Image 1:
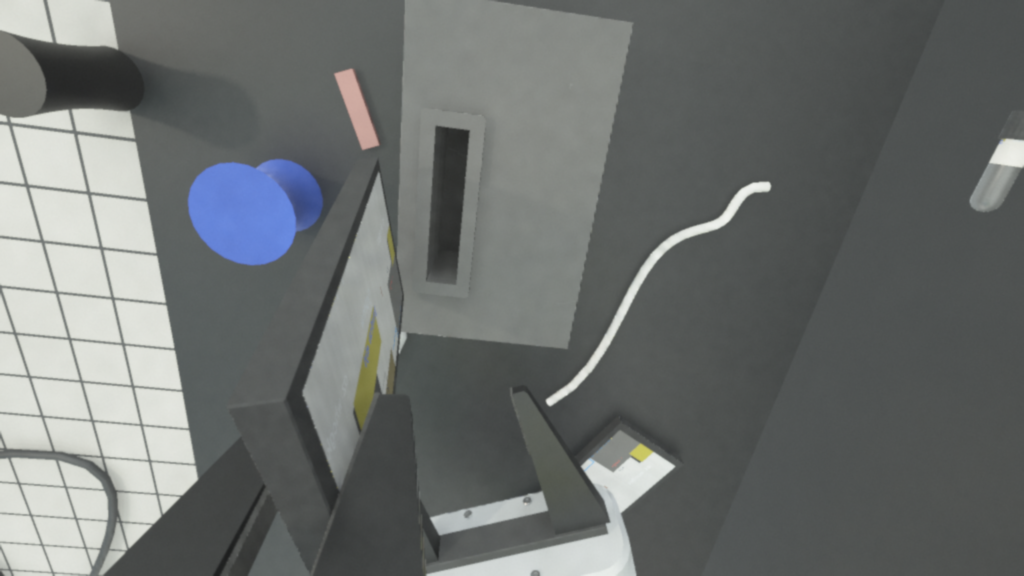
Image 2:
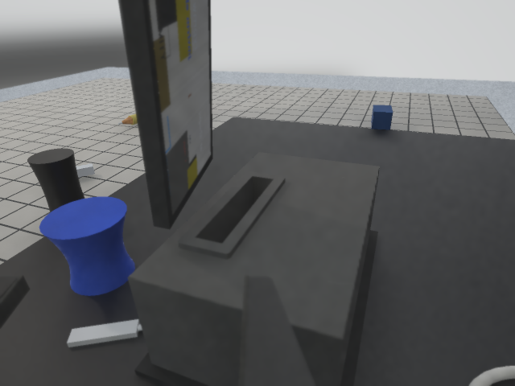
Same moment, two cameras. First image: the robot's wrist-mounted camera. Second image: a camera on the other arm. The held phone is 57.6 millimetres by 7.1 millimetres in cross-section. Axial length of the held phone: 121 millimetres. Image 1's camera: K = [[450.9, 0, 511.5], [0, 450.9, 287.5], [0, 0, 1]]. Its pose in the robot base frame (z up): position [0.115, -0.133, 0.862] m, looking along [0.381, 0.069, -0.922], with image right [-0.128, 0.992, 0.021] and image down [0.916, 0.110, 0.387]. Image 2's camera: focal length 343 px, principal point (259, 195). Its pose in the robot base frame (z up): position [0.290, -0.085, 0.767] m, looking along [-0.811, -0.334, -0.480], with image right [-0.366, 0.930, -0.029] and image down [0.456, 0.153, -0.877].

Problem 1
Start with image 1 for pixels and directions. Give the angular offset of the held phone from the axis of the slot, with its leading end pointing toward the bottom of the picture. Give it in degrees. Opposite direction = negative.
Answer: -7
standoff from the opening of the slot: 9.6 mm
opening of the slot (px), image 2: (239, 204)
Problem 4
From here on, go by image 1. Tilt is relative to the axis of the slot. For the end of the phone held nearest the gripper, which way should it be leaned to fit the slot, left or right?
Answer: left
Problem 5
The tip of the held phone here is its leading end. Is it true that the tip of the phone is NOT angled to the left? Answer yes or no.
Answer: no
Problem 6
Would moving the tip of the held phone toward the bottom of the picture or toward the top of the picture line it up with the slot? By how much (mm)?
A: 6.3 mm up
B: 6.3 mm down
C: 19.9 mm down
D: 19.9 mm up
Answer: A
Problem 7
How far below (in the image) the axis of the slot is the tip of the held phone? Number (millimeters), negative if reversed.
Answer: 6.3
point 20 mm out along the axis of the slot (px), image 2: (237, 166)
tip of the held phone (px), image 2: (187, 188)
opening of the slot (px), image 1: (446, 210)
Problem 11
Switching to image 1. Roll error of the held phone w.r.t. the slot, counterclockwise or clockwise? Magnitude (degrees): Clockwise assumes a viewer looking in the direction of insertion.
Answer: 10° counterclockwise
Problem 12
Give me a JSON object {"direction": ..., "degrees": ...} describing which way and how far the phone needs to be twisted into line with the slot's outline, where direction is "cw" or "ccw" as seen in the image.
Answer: {"direction": "cw", "degrees": 10}
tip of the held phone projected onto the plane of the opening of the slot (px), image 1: (388, 226)
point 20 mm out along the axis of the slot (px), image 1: (440, 223)
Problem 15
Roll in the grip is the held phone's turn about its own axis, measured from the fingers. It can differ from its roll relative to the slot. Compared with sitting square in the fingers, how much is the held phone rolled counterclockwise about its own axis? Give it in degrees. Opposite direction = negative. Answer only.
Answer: 2
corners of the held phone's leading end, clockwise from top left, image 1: (357, 158), (378, 157), (404, 295), (386, 297)
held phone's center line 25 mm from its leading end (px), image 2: (184, 142)
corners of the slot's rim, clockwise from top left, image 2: (252, 176), (273, 179), (222, 243), (194, 237)
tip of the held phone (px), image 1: (382, 233)
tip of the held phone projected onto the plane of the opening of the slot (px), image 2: (189, 205)
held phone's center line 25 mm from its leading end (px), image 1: (376, 262)
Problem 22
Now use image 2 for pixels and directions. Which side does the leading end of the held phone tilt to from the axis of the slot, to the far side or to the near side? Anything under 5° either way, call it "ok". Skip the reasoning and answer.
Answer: far side
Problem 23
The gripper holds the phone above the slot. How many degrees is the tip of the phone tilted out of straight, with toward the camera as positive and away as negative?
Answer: -10°
